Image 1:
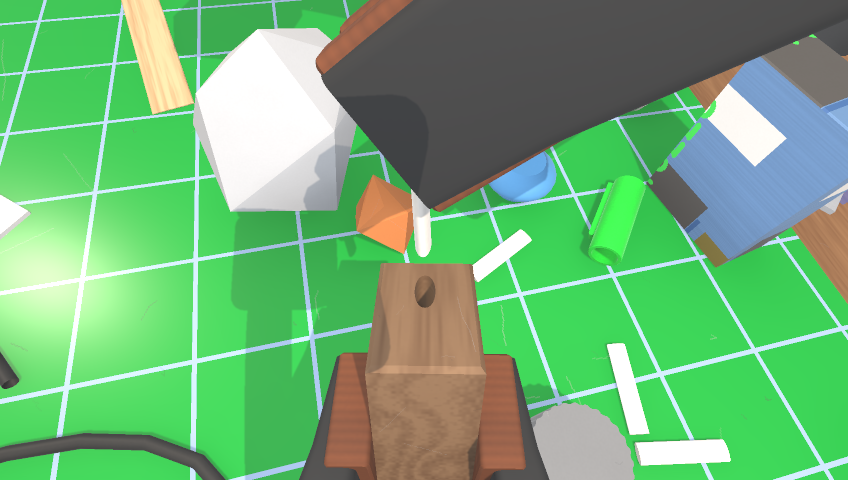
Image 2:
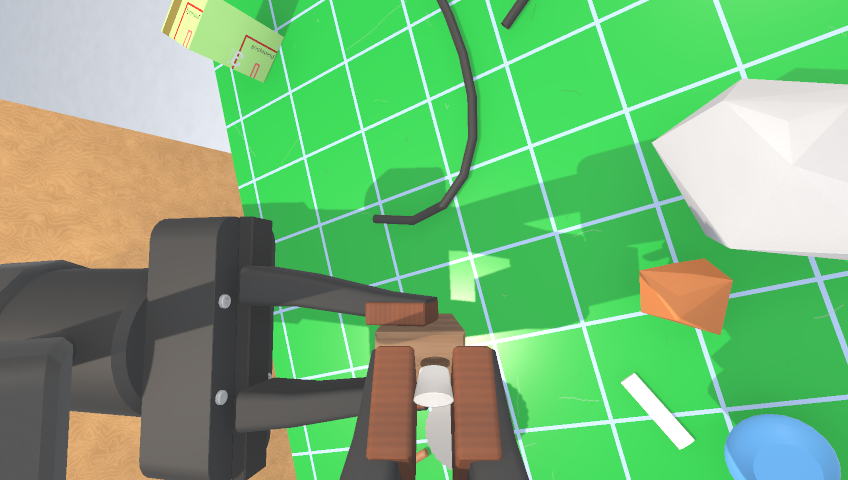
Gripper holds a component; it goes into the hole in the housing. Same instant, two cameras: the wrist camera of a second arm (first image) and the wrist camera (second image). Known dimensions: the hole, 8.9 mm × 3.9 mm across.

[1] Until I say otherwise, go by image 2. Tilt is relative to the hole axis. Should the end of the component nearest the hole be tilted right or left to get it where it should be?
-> left
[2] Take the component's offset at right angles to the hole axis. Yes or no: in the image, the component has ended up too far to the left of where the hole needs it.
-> Yes
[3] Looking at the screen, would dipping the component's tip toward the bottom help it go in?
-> No
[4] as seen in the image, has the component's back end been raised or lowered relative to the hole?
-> it's been raised.
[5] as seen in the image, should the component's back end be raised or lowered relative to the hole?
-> it should be lowered.
